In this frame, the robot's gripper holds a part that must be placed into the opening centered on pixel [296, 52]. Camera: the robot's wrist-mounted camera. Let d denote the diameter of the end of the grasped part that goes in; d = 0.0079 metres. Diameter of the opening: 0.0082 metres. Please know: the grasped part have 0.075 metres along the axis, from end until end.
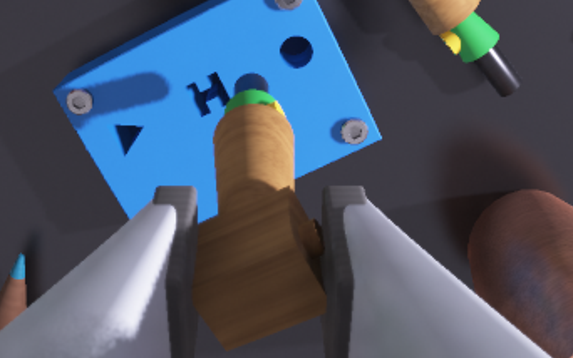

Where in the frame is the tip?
(251, 88)

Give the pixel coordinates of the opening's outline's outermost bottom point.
(296, 68)

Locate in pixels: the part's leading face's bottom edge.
(251, 104)

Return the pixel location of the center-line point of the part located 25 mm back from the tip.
(253, 138)

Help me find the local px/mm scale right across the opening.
4.1

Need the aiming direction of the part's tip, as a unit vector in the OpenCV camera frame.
[-0.03, -0.47, 0.88]

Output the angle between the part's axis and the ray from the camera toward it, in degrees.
23.4

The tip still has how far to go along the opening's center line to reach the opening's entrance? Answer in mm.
Can't tell exactly from nearly end-on: probably 3 to 23 mm. A side view would help.

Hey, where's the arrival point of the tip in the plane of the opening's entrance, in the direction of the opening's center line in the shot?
(252, 71)

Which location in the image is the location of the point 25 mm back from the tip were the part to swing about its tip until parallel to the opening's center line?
(250, 122)

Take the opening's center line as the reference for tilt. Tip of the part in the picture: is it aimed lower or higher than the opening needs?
higher

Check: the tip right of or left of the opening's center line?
Left

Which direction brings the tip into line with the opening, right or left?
Right

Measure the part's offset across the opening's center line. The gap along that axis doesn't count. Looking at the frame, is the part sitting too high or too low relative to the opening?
Too low

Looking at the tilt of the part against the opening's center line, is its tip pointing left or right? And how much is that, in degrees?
1.5 degrees left
